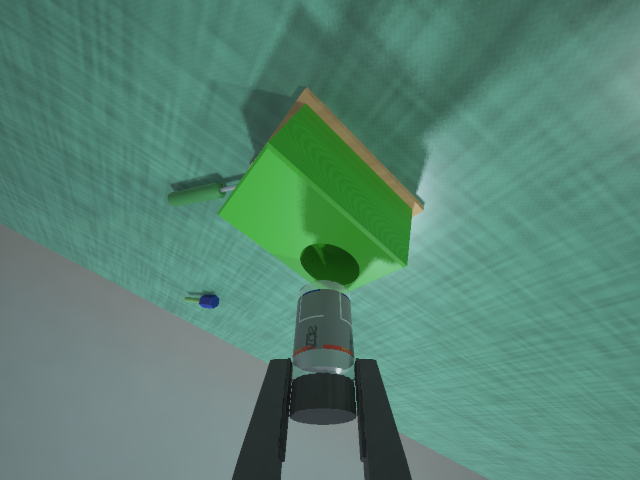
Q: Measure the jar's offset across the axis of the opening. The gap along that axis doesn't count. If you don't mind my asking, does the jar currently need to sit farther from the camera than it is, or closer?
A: closer
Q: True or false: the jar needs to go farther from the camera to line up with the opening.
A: False
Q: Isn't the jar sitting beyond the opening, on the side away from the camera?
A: Yes
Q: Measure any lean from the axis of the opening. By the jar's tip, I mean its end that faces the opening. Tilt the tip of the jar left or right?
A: Right
